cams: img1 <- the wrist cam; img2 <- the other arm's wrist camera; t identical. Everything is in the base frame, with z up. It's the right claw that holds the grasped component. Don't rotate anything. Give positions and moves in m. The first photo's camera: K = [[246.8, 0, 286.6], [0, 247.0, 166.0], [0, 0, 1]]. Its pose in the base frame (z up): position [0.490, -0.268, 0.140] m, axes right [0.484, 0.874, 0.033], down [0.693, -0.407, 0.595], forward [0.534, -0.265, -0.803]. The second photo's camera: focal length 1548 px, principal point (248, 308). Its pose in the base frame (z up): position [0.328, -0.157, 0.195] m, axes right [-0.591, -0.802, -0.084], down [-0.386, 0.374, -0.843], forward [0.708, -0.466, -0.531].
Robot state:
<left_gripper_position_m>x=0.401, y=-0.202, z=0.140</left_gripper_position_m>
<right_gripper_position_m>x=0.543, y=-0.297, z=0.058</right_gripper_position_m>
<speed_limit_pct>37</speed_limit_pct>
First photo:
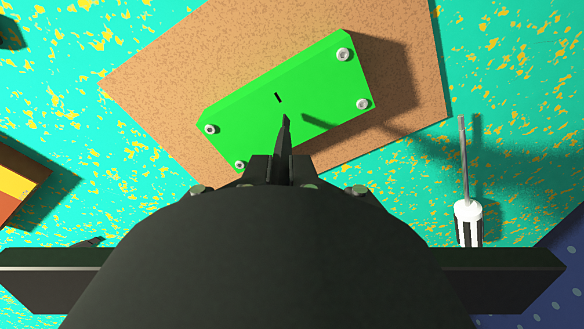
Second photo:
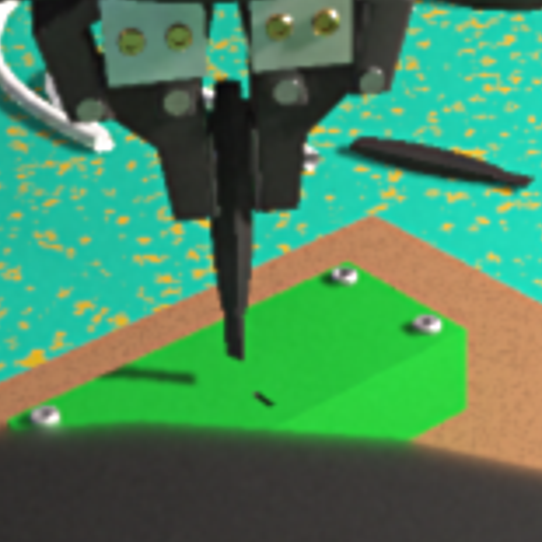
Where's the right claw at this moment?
x=0.543, y=-0.297, z=0.058
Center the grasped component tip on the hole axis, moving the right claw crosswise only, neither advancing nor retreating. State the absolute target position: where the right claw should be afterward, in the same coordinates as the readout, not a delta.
x=0.534, y=-0.297, z=0.058
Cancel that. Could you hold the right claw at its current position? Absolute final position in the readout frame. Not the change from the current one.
x=0.543, y=-0.297, z=0.058
